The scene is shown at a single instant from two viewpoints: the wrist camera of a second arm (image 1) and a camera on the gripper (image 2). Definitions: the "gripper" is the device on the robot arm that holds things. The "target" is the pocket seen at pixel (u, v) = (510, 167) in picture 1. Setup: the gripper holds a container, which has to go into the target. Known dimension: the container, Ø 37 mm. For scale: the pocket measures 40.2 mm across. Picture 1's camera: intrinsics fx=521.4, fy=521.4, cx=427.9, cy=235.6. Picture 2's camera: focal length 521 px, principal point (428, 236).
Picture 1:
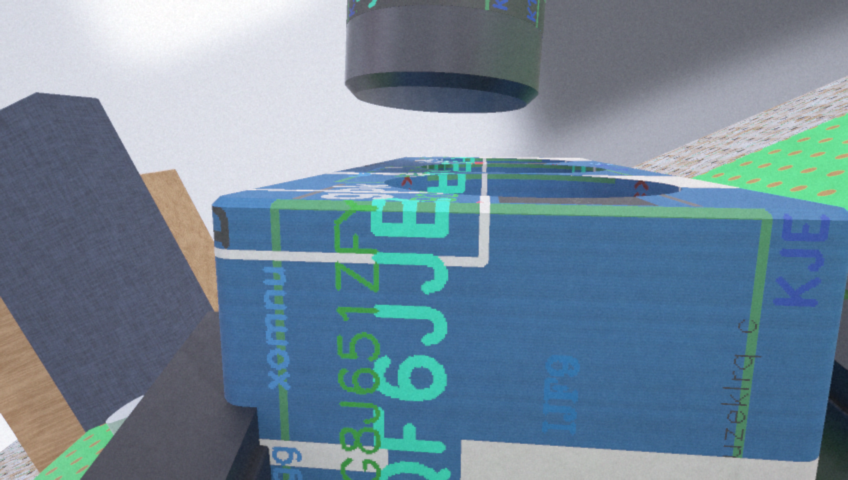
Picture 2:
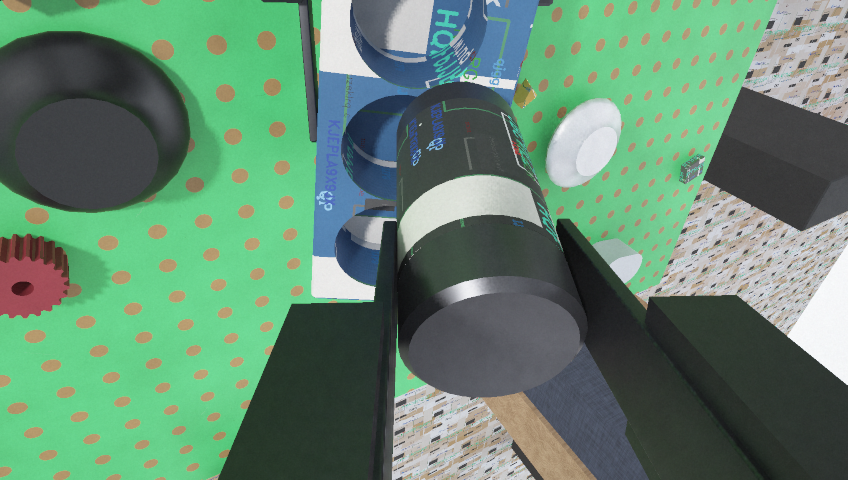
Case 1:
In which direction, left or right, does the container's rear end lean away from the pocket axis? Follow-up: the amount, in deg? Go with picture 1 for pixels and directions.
Right, 2°
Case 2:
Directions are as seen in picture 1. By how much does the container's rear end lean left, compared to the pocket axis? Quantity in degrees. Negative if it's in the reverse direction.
-2
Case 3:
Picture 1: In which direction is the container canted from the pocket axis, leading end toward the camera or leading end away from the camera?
Toward
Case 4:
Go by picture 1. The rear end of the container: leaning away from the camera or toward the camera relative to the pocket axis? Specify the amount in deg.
Away, 4°
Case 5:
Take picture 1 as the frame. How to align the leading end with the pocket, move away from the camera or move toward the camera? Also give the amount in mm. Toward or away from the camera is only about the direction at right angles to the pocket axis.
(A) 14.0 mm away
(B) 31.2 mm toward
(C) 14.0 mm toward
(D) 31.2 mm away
A
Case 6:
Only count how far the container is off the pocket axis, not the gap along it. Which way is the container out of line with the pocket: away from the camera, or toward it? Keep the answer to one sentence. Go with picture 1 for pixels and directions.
It is out of line toward the camera.
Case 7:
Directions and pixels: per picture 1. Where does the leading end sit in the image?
(440, 102)
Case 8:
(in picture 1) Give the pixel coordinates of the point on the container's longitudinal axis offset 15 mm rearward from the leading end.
(444, 21)
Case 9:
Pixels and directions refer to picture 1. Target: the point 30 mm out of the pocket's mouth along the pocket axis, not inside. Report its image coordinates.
(516, 24)
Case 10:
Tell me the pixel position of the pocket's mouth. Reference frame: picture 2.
(400, 151)
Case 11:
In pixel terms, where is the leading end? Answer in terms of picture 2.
(456, 135)
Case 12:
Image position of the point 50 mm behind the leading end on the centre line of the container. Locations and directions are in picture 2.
(475, 244)
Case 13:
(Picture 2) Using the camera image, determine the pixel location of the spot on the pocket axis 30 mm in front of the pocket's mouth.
(406, 200)
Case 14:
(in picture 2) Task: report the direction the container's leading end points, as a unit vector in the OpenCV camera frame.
[-0.05, -0.66, 0.75]
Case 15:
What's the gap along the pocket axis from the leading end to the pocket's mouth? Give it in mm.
13.0 mm
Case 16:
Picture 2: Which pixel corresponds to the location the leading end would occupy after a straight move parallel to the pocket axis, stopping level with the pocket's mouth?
(450, 117)
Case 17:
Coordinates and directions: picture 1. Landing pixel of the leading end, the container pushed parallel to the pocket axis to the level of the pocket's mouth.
(439, 170)
